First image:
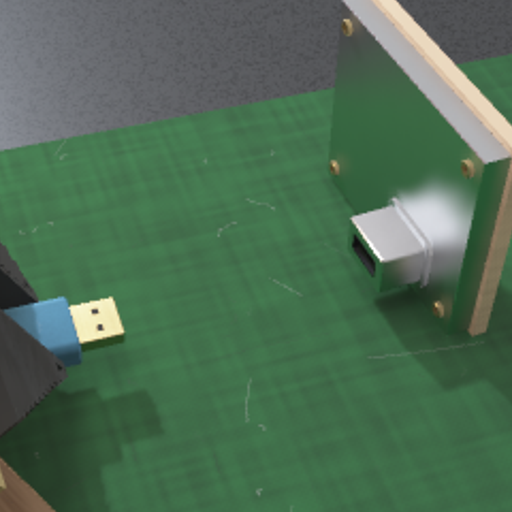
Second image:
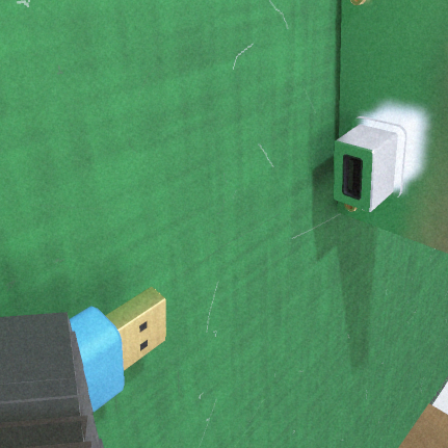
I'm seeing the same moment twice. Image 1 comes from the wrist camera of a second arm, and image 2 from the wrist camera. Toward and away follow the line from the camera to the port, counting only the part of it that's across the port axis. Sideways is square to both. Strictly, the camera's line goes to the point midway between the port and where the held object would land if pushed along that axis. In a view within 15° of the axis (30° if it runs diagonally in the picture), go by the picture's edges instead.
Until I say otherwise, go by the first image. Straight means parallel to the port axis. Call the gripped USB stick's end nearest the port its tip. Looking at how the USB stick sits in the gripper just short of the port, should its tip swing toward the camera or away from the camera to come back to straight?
Its tip should swing 3° away from the camera.
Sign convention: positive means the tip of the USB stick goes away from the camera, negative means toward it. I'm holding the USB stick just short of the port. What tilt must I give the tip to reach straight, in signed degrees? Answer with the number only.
3
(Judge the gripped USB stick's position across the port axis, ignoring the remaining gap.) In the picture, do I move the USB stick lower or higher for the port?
Move it lower in the picture.
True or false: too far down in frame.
False
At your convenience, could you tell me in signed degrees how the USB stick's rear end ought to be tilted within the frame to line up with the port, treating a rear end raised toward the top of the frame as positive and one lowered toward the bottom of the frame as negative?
-3°
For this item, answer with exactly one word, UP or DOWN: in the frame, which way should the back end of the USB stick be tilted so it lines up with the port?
DOWN
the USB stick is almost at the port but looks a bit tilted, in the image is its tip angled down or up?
its tip is angled down.
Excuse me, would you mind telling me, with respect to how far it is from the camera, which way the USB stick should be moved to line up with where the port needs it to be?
Nearer the camera
